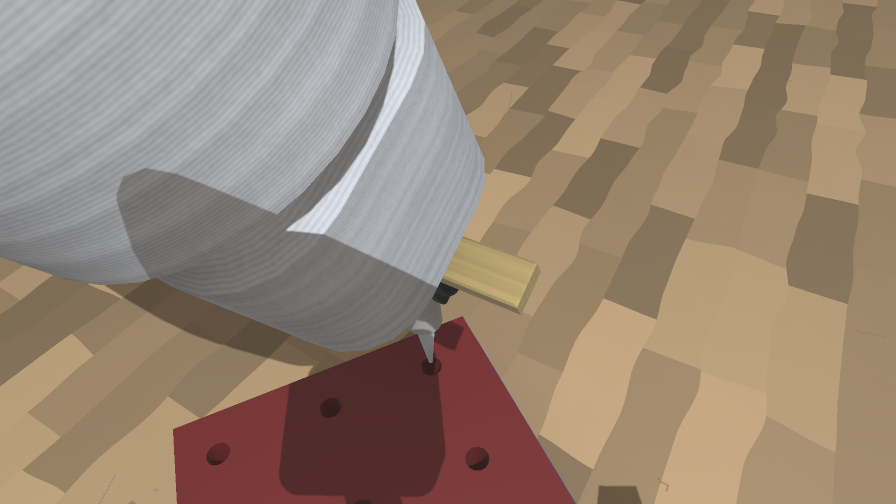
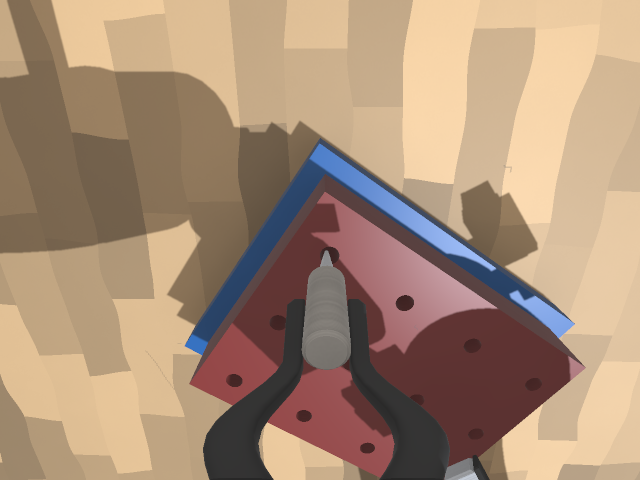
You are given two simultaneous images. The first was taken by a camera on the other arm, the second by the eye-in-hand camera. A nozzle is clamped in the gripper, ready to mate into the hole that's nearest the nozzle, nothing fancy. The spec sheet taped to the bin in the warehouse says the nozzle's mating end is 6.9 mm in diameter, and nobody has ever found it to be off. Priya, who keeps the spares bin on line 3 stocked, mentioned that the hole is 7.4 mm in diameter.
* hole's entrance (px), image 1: (431, 366)
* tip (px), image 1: (430, 361)
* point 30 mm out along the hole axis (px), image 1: (423, 312)
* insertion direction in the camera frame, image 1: [0.06, 0.72, 0.69]
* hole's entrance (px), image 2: (329, 255)
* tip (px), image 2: (326, 252)
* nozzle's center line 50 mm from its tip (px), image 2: (326, 332)
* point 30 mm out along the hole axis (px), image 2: (330, 296)
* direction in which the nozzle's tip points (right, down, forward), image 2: [0.00, -0.39, 0.92]
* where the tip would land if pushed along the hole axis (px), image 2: (326, 251)
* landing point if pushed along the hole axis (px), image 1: (430, 361)
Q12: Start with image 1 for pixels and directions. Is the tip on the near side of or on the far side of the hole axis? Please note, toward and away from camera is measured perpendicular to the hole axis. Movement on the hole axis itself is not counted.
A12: far side
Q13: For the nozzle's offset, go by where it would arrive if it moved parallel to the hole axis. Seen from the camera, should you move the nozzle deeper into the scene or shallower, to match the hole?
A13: Shallower
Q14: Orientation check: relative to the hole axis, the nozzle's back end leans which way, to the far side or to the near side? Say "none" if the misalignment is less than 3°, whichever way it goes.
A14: none
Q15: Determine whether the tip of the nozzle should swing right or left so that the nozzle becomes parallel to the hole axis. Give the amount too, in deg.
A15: 0°
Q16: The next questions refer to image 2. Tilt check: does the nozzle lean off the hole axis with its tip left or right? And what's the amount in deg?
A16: 0°
